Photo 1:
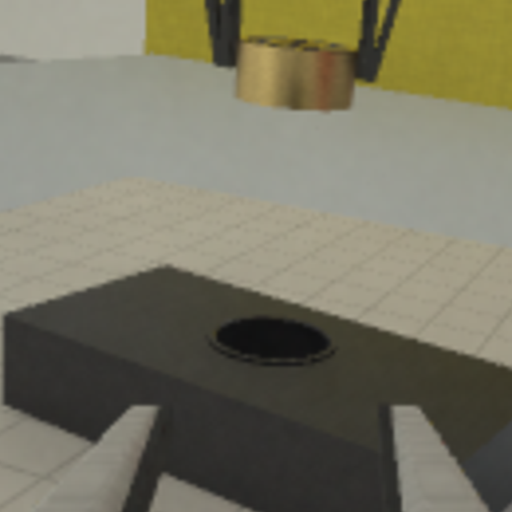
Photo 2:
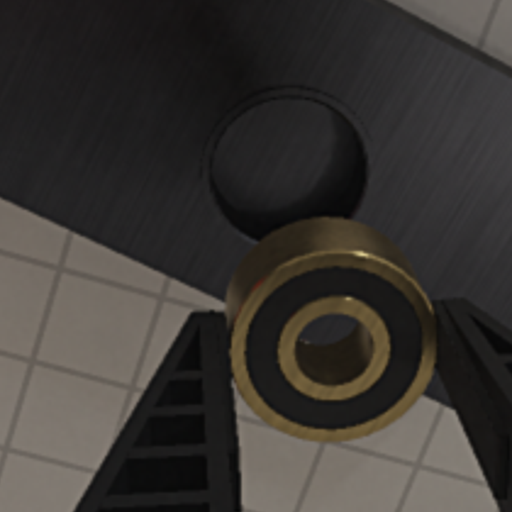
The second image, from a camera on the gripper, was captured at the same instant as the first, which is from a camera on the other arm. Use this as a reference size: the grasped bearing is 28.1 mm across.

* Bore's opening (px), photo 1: [272, 336]
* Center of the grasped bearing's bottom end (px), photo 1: [293, 101]
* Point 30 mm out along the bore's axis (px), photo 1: [282, 221]
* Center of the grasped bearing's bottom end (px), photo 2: [323, 310]
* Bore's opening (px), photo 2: [289, 175]
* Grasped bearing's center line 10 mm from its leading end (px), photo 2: [331, 339]
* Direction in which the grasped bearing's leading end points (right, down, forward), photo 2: [-0.04, -0.36, 0.93]
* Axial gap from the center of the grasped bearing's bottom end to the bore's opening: 59 mm
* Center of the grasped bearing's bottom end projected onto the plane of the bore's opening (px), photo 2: [287, 186]
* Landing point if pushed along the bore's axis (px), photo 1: [274, 333]
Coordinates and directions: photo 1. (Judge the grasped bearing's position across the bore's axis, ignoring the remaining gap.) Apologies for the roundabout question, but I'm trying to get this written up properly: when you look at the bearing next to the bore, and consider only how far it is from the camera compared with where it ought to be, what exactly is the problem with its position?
It's too far from the camera
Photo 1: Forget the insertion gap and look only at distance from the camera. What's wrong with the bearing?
Too far from the camera.
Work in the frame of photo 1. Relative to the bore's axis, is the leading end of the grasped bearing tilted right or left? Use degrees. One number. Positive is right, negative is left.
0.0
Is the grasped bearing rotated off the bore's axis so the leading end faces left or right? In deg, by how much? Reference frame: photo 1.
0.0°
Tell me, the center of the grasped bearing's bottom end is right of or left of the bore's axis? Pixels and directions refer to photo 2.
Left
